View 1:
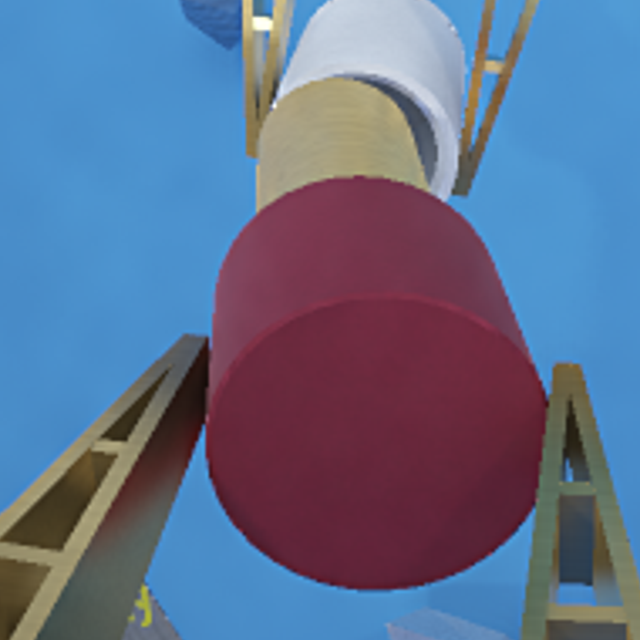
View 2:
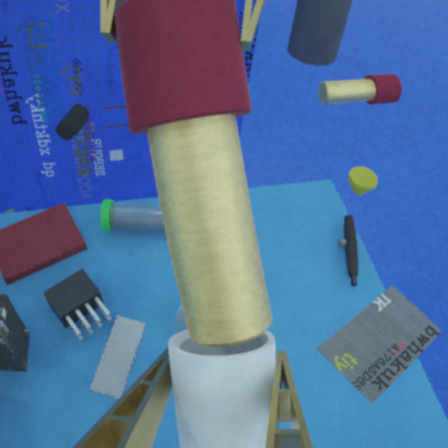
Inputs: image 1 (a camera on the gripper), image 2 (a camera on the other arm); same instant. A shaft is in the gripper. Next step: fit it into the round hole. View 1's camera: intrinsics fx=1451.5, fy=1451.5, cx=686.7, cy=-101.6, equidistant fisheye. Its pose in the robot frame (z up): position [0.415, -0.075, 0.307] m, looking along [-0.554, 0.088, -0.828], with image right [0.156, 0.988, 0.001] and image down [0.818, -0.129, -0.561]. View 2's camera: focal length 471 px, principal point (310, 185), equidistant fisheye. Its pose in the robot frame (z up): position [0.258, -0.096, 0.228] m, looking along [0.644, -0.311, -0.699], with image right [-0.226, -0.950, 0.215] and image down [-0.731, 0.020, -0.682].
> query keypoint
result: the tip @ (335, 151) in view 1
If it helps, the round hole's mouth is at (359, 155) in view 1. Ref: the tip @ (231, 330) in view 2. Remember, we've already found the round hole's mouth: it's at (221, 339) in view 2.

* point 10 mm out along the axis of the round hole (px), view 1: (352, 181)
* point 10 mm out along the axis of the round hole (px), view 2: (219, 307)
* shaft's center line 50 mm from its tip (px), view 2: (197, 160)
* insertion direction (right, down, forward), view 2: [0.02, 1.00, 0.00]
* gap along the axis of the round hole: 3 mm
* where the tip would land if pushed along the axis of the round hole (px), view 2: (232, 341)
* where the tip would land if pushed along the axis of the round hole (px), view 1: (338, 142)
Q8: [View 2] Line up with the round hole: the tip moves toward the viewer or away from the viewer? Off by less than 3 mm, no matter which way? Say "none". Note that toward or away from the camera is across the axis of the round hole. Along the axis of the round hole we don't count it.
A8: none
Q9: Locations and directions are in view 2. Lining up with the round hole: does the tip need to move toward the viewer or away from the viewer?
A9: away
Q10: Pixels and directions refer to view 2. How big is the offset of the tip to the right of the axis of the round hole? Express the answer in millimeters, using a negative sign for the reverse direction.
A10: +3
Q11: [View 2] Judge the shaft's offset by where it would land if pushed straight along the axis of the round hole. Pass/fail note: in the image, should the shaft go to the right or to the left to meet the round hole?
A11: To the left
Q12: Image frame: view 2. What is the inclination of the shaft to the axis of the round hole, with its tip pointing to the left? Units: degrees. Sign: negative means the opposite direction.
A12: -9
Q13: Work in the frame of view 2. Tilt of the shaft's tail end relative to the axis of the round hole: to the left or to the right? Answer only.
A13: left
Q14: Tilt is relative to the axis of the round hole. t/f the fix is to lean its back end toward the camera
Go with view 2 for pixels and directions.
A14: false
